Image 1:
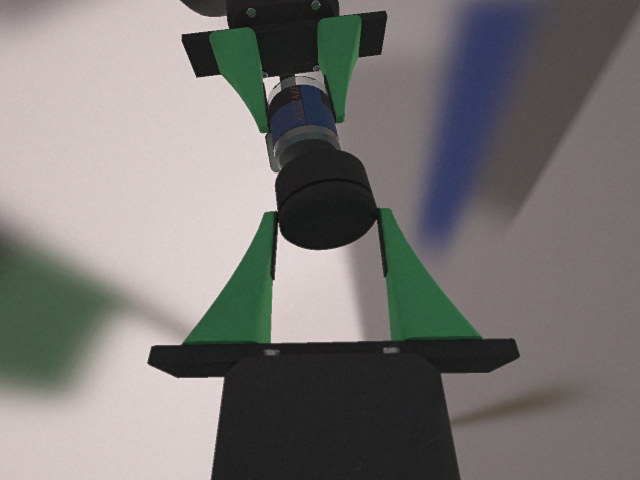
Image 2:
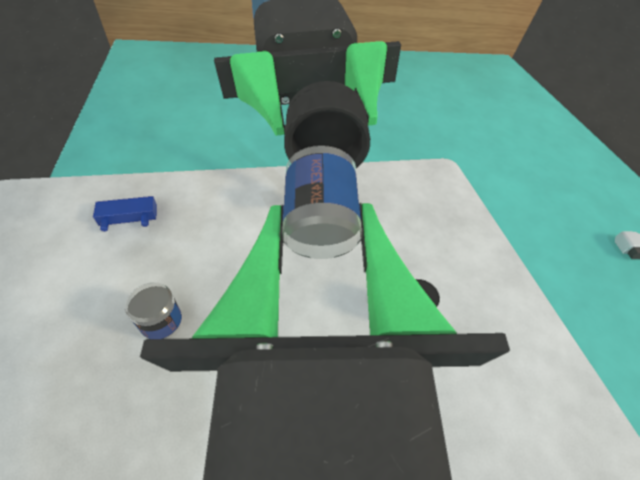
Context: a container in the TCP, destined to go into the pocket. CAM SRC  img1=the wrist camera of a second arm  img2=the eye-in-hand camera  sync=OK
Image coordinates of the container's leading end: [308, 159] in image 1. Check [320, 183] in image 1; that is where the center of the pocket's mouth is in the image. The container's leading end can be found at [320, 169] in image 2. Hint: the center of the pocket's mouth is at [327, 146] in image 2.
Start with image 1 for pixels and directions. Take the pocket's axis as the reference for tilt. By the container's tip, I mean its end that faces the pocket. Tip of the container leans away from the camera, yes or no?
Yes
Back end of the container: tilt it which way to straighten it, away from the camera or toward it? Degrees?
Away from the camera, 7°
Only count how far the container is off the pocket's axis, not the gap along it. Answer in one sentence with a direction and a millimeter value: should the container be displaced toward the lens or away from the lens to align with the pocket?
It should be displaced 1.8 mm away from the lens.
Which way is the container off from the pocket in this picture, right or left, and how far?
Left, 3.3 mm
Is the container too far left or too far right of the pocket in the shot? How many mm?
Left, 3.3 mm
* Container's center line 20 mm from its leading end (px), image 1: [302, 127]
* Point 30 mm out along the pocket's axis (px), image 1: [311, 138]
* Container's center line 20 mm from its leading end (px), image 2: [321, 204]
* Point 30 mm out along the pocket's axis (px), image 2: [329, 190]
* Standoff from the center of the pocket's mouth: 14.5 mm
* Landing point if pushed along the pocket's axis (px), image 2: [320, 149]
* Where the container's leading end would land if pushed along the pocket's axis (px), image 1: [313, 182]
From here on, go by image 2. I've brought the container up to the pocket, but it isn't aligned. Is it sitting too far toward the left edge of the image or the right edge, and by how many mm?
The left edge, 3.4 mm
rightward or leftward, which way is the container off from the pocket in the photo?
leftward
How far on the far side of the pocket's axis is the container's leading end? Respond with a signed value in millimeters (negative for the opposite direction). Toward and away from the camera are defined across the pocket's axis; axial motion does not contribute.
1.4
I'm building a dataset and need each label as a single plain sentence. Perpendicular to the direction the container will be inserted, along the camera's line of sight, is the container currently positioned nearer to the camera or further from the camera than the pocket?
It is positioned further from the camera.
